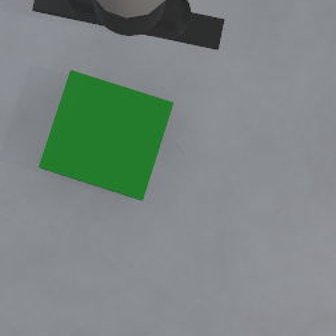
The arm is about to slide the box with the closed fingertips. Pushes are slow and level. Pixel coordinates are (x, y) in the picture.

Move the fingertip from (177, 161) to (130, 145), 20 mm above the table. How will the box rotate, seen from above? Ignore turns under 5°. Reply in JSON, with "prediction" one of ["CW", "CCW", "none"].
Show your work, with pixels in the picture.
In the picture, it goes mostly left.
The center of mass is at (106, 136).
The push's line passes through the center of mass.
Pushing left, through the center of mass, slides it with almost no turn.
Answer: {"prediction": "none"}
